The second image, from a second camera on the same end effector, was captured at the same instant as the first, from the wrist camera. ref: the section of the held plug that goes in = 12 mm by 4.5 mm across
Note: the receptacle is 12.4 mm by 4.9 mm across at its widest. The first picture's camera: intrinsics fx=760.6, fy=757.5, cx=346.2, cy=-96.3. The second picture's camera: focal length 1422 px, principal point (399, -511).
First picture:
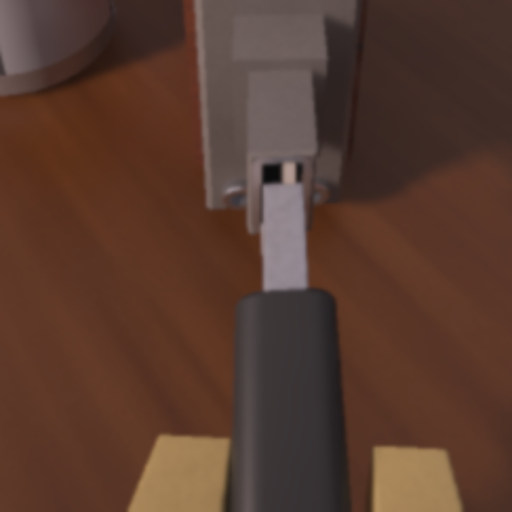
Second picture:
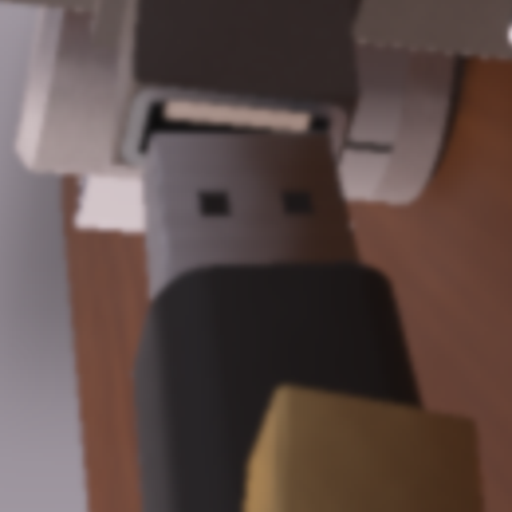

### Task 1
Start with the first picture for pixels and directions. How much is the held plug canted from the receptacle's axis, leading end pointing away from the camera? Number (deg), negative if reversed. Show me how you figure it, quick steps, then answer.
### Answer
If it were straight, the held plug would be seen about 55° from end-on
It's seen about 62° from end-on
Its rear end leans 62 - 55 = 7° further from the camera, so its leading end points nearer to the camera
Answer: -7
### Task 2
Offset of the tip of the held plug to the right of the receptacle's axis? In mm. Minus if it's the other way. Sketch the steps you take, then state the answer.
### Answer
Leading end at (282, 208), receptacle at (281, 195)
Gap along the axis ≈ 1.7 mm
Pushed straight in, it lands at (281, 196)
Its miss has a component of 0.5 px to the right
Scale that way ≈ 8.39 px/mm
Offset = 0.5 / 8.39 = 0.1 mm
Answer: 0.1
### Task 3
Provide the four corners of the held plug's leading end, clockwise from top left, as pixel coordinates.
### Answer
(263, 183), (303, 181), (299, 232), (262, 234)
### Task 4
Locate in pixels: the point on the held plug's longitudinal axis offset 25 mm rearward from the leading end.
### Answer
(288, 463)
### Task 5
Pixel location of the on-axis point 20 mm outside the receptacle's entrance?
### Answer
(286, 373)
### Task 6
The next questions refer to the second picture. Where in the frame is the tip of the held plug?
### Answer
(236, 155)
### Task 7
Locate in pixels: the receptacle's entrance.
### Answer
(235, 135)
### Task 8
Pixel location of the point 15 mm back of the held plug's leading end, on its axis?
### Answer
(271, 370)
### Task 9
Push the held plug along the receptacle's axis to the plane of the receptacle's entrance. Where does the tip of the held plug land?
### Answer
(236, 134)
